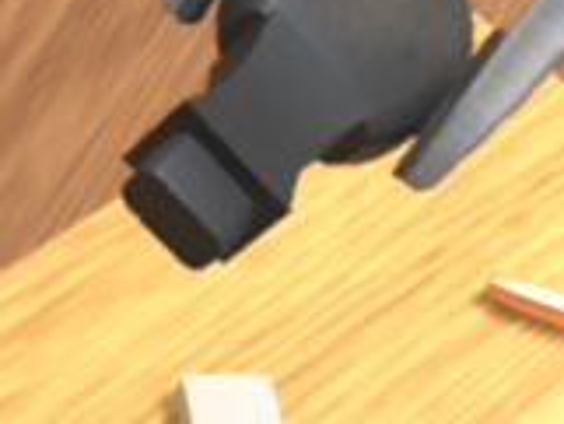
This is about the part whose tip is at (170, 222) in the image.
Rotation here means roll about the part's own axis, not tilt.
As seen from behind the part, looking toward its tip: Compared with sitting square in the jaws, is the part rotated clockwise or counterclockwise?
counterclockwise
